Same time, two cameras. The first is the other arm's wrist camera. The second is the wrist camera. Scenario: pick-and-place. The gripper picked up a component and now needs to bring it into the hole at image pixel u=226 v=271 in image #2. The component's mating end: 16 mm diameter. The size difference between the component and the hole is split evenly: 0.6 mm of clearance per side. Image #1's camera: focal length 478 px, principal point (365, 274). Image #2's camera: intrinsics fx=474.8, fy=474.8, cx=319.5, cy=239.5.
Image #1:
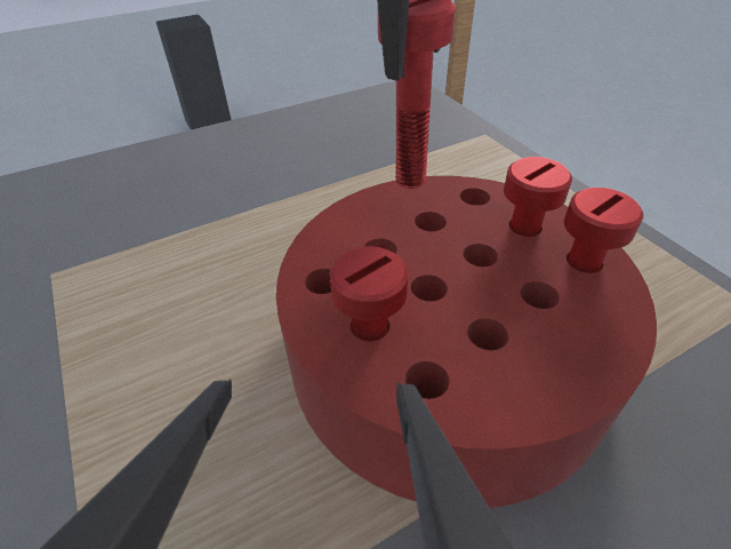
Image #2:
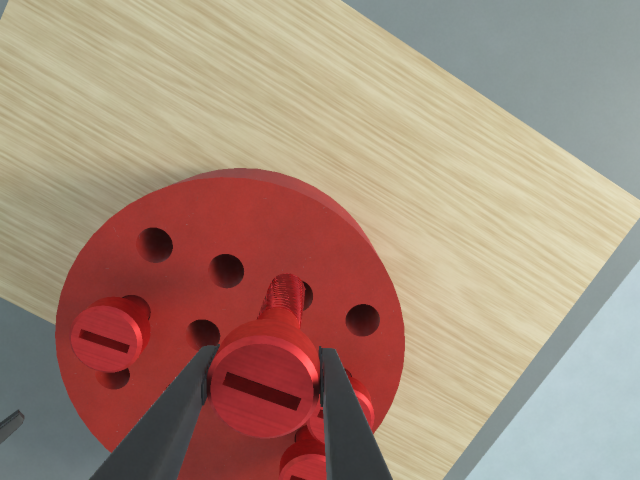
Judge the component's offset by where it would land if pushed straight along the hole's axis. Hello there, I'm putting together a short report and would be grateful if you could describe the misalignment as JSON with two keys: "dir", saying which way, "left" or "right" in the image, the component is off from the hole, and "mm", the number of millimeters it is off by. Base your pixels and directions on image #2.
{"dir": "right", "mm": 28.8}

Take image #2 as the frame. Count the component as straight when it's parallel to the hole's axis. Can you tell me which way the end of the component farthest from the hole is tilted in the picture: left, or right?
Left

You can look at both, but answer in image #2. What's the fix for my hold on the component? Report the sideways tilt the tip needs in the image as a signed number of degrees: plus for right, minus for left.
-2°
